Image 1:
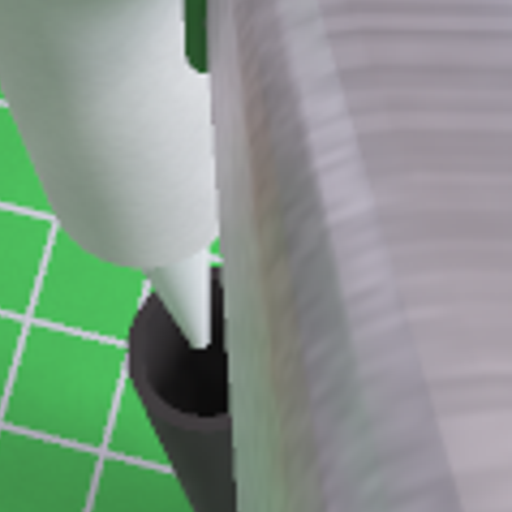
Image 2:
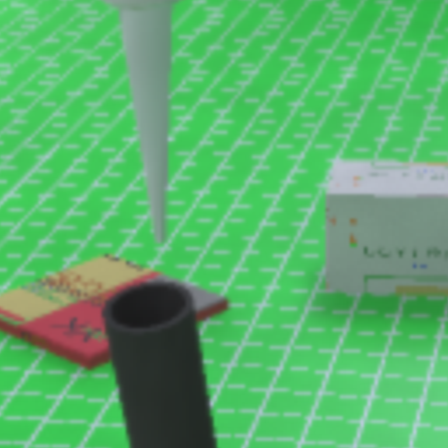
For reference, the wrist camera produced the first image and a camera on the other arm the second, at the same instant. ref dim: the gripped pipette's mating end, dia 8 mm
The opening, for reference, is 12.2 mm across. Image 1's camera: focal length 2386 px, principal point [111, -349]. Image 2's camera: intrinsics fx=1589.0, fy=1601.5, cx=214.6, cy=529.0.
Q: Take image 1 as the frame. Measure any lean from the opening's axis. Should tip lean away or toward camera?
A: toward

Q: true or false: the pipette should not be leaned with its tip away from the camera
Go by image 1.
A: true

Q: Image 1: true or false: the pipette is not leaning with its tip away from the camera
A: false

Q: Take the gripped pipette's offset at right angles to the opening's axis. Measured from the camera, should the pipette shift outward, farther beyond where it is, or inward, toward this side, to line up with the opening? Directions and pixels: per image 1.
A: Outward

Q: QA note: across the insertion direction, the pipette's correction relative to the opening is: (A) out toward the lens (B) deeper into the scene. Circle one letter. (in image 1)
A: B

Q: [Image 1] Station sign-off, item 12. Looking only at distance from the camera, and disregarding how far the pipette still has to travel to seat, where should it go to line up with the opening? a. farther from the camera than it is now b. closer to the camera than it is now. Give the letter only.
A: a
